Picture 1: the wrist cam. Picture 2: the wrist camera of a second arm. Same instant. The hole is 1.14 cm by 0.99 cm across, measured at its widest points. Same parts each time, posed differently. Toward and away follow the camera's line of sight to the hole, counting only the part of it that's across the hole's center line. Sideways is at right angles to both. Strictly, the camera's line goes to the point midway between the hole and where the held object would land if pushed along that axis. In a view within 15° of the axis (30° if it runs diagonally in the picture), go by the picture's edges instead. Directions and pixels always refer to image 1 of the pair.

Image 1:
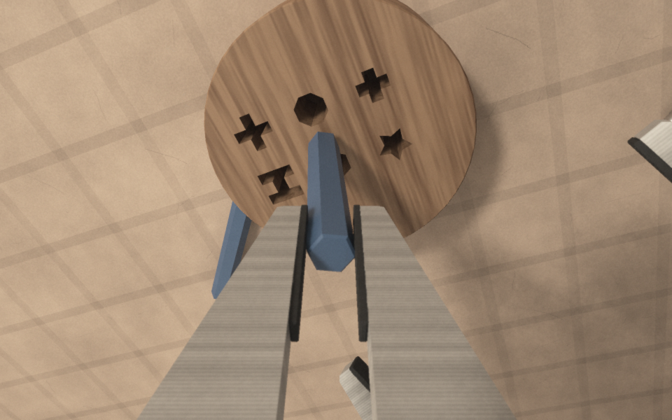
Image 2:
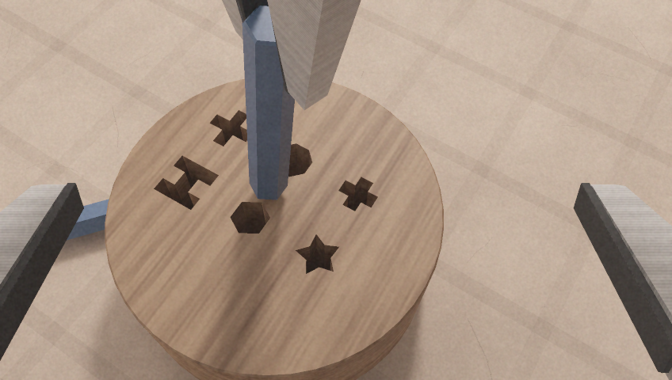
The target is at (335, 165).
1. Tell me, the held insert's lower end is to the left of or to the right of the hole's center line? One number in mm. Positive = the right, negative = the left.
-5.3
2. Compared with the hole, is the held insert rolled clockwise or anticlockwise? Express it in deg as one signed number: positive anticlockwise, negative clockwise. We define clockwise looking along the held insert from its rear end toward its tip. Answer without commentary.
0
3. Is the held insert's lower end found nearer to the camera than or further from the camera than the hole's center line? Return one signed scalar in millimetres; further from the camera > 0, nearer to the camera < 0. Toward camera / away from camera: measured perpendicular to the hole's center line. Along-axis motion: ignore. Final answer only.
-8.7
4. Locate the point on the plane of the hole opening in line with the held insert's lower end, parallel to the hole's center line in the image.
(324, 141)

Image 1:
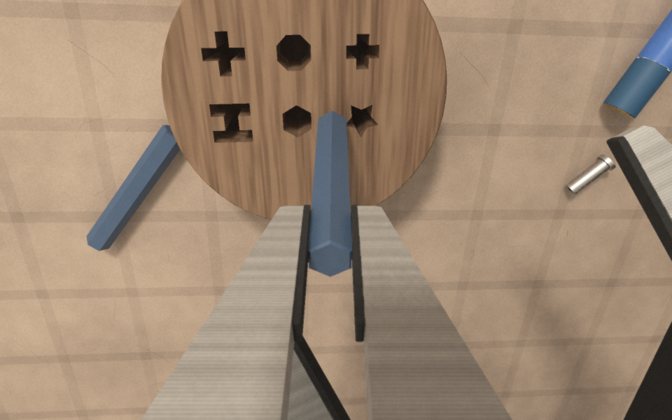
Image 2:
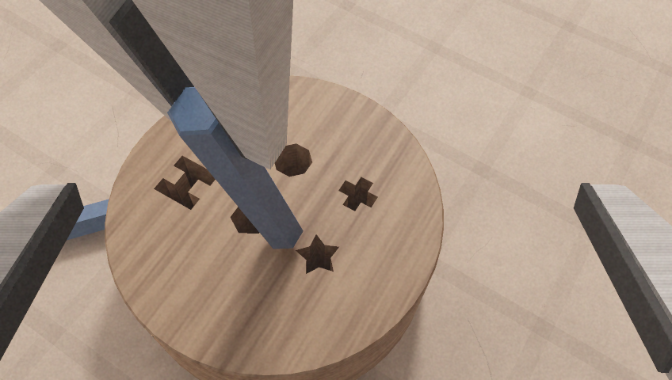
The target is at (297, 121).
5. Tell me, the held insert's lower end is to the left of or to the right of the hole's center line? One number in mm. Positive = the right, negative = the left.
+11.9
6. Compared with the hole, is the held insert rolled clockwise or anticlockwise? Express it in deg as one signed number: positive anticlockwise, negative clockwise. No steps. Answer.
0
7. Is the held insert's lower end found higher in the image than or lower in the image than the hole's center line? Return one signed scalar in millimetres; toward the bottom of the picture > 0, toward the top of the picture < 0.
+0.3
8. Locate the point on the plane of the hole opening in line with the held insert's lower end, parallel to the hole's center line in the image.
(331, 121)

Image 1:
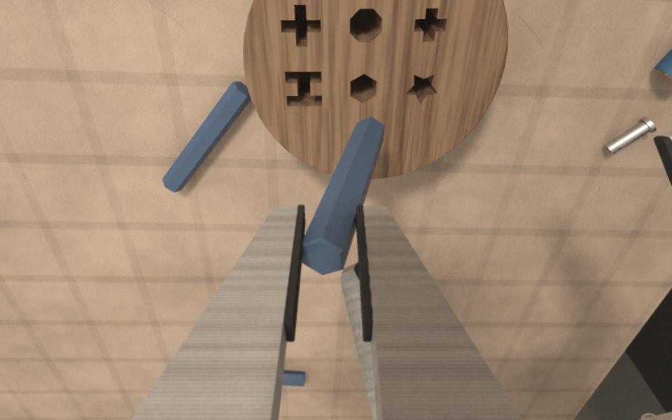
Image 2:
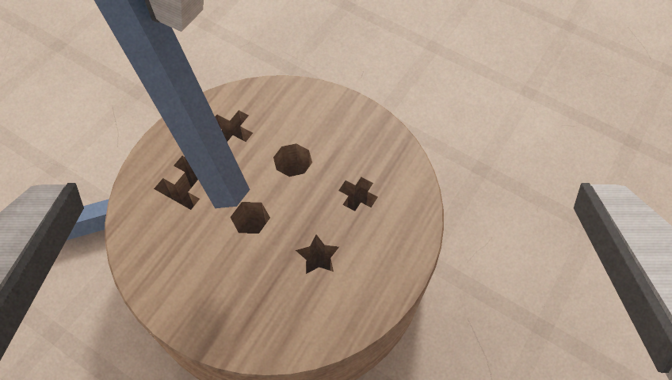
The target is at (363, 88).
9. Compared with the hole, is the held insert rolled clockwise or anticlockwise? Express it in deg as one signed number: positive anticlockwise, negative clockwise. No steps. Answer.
0
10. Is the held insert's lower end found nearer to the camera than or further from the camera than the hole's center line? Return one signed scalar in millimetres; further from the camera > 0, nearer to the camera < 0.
+5.7
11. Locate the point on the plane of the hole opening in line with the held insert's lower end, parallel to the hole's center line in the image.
(364, 103)

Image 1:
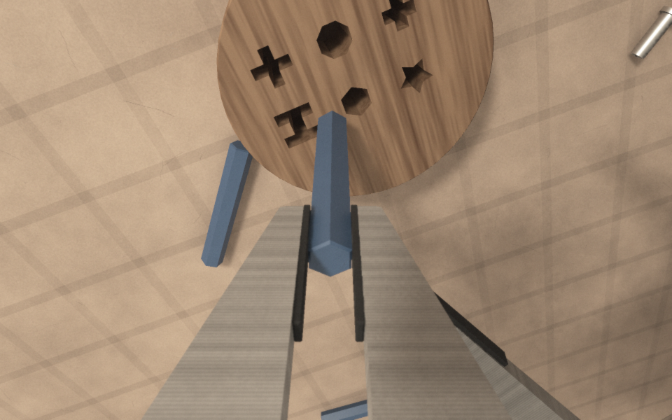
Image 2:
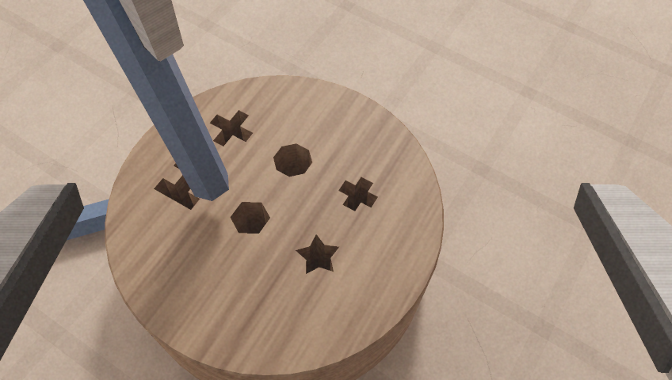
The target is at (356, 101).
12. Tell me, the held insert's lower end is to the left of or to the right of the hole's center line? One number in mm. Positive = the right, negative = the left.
-11.1
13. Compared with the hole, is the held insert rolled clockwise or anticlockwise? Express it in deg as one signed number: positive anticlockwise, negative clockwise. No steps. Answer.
-20
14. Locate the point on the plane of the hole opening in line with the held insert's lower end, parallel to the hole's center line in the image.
(328, 115)

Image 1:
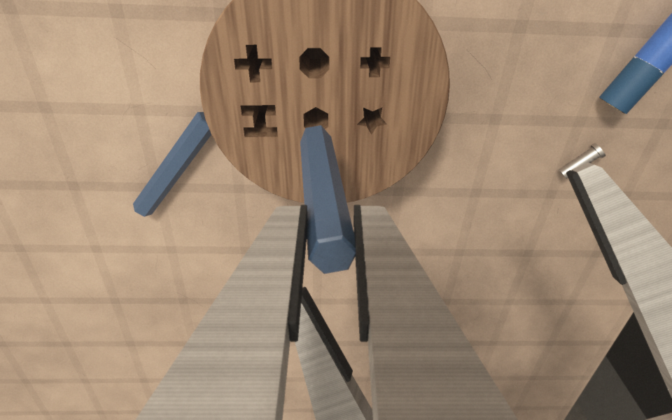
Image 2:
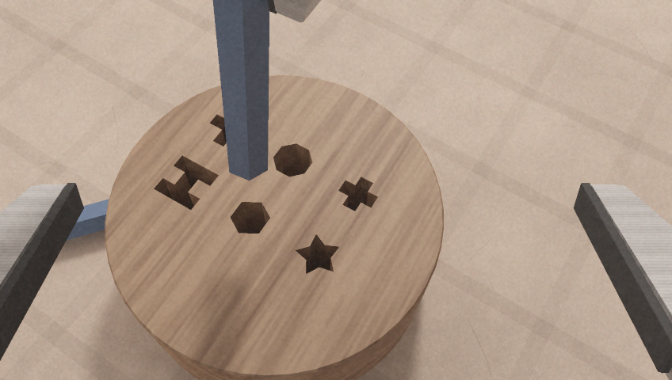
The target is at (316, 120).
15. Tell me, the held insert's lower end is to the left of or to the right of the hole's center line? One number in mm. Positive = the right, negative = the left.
-0.1
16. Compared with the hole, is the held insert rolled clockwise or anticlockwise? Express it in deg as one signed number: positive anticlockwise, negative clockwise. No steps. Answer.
-22
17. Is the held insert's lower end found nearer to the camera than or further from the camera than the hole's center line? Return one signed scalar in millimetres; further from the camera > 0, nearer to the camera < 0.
-3.6
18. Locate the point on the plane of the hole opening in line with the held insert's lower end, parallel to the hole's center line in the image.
(315, 112)

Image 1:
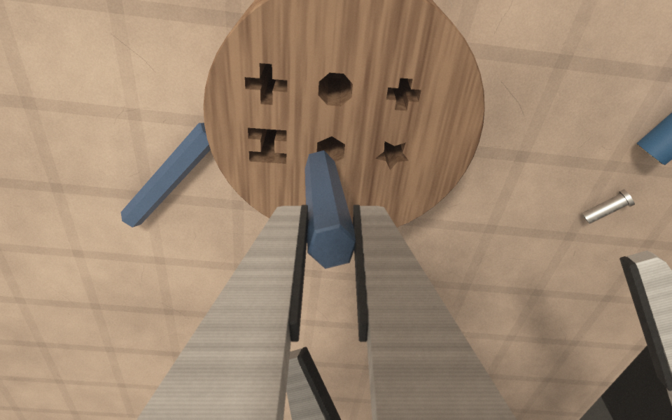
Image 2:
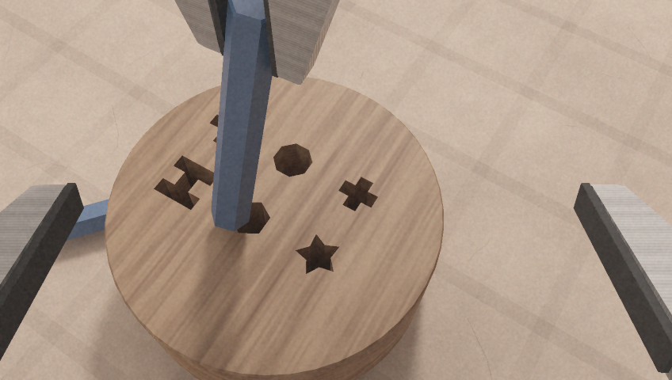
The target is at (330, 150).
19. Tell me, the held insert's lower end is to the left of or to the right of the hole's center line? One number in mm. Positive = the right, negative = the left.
-3.7
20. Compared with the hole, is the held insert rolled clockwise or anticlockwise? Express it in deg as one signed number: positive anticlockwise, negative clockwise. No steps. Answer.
-13
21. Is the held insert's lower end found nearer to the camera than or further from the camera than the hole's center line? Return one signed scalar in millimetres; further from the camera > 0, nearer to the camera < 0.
+3.9
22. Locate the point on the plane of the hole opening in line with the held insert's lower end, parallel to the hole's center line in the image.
(319, 159)
